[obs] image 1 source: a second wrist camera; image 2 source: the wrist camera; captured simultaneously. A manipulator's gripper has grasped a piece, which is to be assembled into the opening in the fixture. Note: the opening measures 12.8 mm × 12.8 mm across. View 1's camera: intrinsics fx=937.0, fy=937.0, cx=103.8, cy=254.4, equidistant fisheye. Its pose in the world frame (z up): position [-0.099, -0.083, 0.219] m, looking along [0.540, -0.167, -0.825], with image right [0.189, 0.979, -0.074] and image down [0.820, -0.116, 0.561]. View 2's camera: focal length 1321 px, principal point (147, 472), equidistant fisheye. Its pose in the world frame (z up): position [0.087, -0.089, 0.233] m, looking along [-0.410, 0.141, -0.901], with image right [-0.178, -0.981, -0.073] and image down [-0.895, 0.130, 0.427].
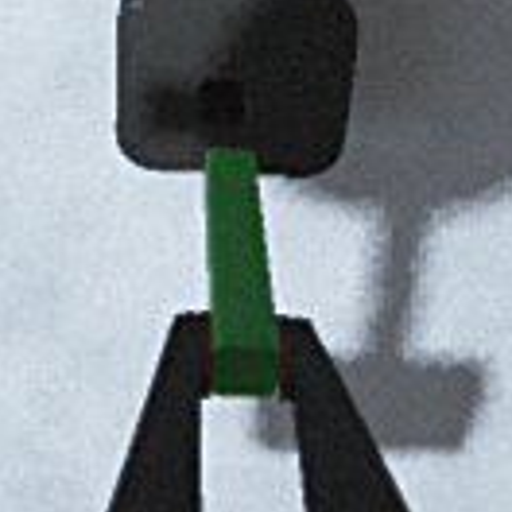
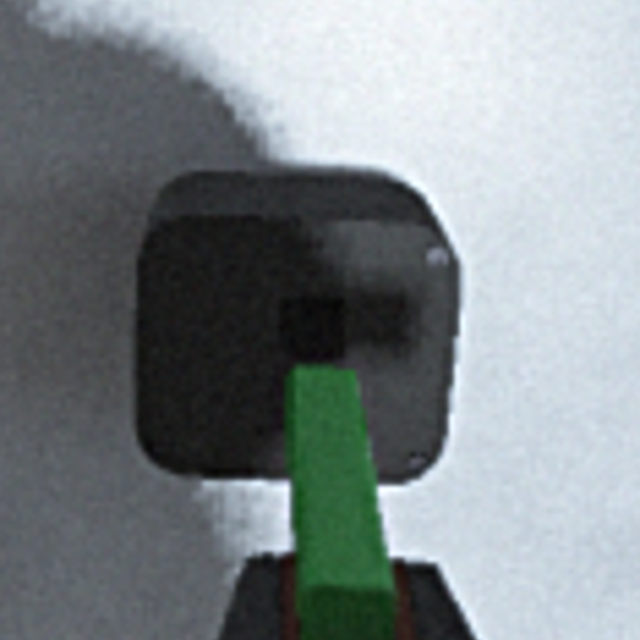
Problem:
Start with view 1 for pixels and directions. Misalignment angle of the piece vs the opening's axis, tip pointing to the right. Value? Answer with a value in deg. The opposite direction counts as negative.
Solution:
-0.1
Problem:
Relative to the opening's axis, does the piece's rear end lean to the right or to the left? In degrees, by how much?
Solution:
Right, 0.1 degrees
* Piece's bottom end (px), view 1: (229, 170)
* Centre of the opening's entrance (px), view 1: (223, 103)
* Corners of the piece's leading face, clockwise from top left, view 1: (205, 147), (255, 149), (251, 192), (203, 190)
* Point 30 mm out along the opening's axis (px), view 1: (228, 158)
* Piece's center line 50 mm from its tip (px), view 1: (239, 303)
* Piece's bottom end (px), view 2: (321, 399)
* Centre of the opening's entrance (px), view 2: (311, 327)
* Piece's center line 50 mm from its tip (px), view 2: (337, 548)
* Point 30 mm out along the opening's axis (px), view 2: (319, 386)
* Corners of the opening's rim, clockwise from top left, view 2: (279, 293), (347, 297), (343, 361), (276, 358)
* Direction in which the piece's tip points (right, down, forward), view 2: [0.08, -0.43, 0.90]
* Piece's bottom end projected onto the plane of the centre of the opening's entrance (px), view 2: (311, 327)
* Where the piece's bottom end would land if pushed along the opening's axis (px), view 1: (223, 103)
